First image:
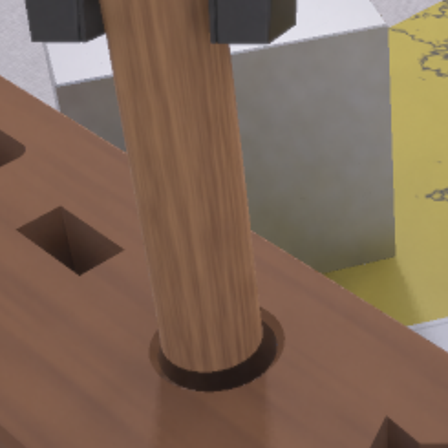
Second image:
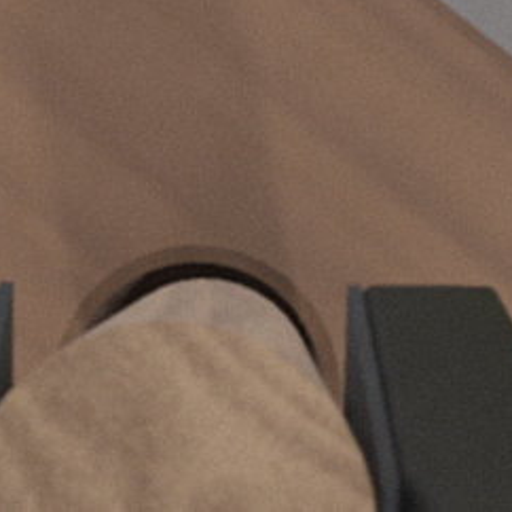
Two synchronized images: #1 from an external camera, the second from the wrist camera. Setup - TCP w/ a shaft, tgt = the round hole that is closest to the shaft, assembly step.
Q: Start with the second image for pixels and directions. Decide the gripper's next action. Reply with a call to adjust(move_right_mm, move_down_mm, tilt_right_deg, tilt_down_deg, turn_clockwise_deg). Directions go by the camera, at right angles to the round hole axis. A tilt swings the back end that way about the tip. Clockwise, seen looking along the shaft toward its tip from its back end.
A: adjust(-0.8, 0.2, 0, 0, 0)
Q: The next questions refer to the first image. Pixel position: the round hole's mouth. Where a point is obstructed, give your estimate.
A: x=217, y=344
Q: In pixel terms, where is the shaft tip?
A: x=211, y=336
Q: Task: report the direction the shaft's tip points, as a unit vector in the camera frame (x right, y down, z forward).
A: [0.02, 0.80, 0.60]
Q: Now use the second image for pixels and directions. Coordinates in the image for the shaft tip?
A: x=204, y=389
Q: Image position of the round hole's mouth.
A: x=196, y=390
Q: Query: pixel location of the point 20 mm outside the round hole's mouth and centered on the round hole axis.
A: x=190, y=408
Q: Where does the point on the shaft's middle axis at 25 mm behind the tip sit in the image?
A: x=198, y=411
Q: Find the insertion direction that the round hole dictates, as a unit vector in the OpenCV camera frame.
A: [0.01, 0.13, 0.99]
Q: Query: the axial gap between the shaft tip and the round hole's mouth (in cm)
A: 0.20
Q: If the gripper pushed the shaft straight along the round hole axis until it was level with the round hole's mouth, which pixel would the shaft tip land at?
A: x=204, y=387
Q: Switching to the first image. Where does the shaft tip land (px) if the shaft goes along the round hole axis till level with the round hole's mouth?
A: x=213, y=344
